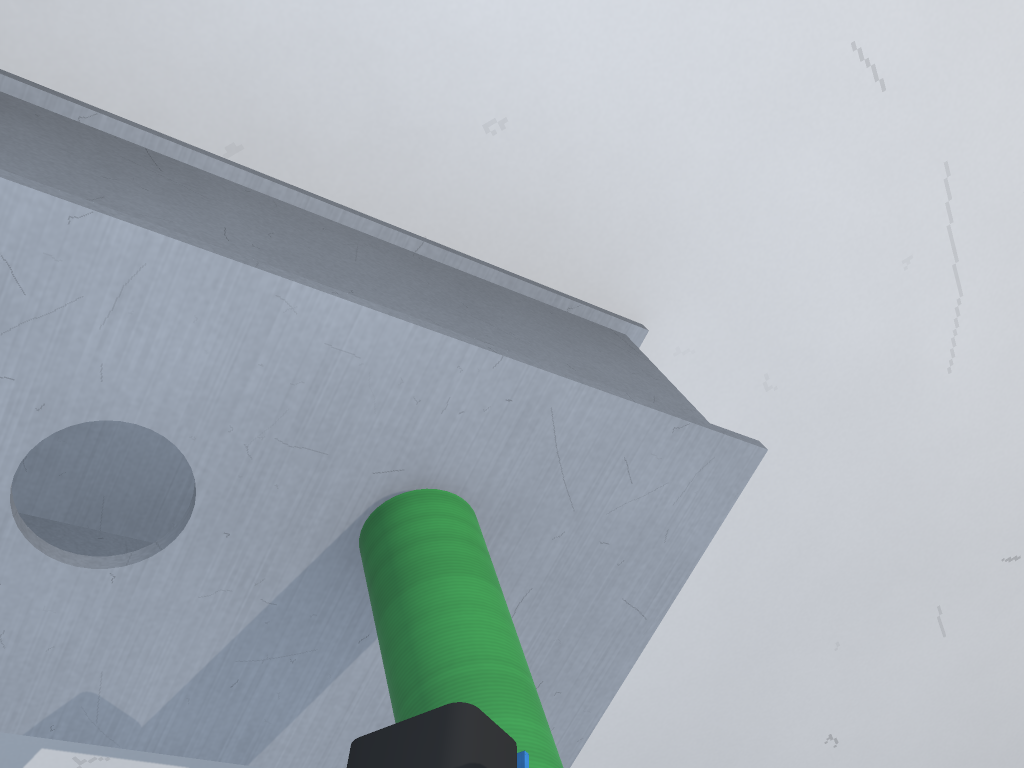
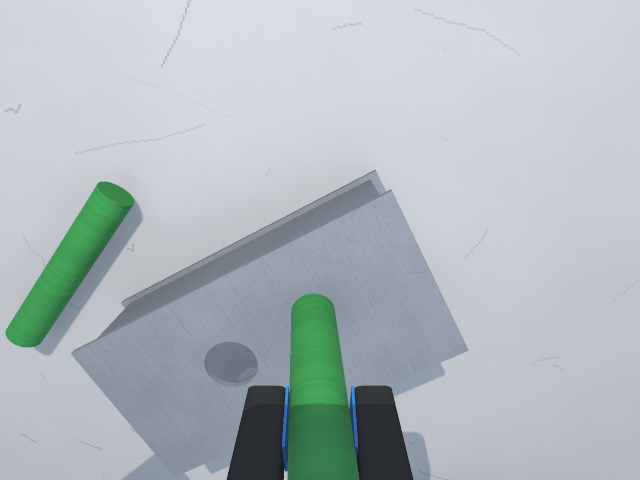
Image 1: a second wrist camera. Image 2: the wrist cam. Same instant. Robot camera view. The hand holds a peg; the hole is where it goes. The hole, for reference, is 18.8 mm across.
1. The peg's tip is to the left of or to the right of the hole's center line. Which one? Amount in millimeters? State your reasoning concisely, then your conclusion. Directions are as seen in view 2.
Leading end at x=313, y=312, hole at x=231, y=364
Gap along the axis ≈ 1.0 mm
Pushed straight in, it lands at x=313, y=310
Its miss has a component of 69.3 px right
Scale that way ≈ 2.92 px/mm
Offset = 69.3 / 2.92 = 23.7 mm
Answer: 23.7 mm right
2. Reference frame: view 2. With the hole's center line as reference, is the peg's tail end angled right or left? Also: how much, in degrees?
4 degrees right
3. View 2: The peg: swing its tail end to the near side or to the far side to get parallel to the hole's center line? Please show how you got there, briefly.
Leading end at x=313, y=312
50 mm back along its center line: x=320, y=441
If it were straight, that would be at x=309, y=423
The difference has a component of 16.6 px to the far side
At about 3.66 px/mm, that's 16.6 / 3.66 = 4.5 mm
Its tail end leans asin(4.5 / 50) = 5° that way, so its leading end points to the near side
Answer: Near side
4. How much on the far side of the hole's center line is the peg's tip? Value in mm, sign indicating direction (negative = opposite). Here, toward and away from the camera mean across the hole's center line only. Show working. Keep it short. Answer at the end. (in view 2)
View 2: leading end at x=313, y=312, hole at x=231, y=364
View 1: leading end at x=419, y=536, hole at x=105, y=497
Let g be the gap along the axis, d the offset away from view 2's camera, and s the offset to the right in view 2
s ≈ 23.8 mm
In view 2 it looks -23.1 mm out along the axis: 0.6 g + 0.79 d - 0.1 s = -23.1
In view 1 it looks 35.4 mm across the axis (right is positive): -0.85 d + 0.52 s = 35.4
Solving: g = 1.1 mm, d = -27.1 mm
Answer: -27.1
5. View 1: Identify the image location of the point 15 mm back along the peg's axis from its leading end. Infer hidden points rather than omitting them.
x=444, y=626
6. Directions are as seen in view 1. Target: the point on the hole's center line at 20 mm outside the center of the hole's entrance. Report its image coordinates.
x=104, y=613
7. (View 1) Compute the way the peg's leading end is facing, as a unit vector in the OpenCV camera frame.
[-0.25, -0.54, 0.80]
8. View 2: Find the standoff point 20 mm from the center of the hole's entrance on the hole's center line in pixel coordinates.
x=217, y=404
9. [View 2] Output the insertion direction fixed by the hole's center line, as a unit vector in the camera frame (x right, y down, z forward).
[0.00, -0.32, 0.95]
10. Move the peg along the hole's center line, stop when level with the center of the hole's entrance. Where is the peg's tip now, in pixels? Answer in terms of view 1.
x=417, y=531
